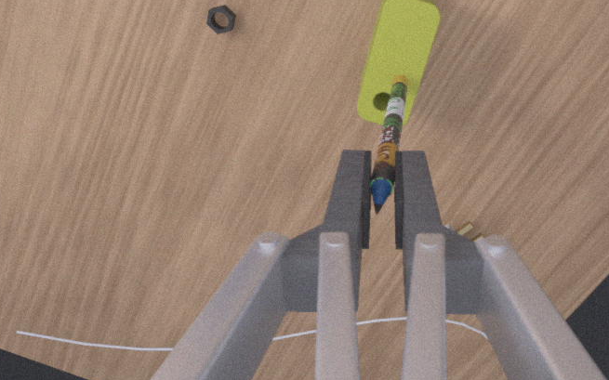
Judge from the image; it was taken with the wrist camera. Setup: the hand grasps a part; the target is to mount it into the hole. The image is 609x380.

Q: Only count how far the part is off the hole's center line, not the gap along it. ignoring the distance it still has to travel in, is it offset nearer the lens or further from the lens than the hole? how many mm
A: nearer the lens, 11 mm

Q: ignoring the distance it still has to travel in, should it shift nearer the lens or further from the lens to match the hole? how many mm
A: further from the lens, 11 mm

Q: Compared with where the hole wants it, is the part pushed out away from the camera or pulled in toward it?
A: Pulled in

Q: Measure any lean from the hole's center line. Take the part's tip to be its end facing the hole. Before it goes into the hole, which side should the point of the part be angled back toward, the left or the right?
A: It should be angled back toward the left.

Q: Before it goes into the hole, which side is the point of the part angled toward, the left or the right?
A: It's angled toward the right.

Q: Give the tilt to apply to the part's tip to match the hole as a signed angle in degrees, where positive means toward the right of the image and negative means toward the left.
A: -5°

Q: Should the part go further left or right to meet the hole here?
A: left

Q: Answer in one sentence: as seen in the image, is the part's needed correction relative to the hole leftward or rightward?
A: Its needed correction is leftward.

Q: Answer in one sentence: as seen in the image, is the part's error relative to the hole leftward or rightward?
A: Its error is rightward.
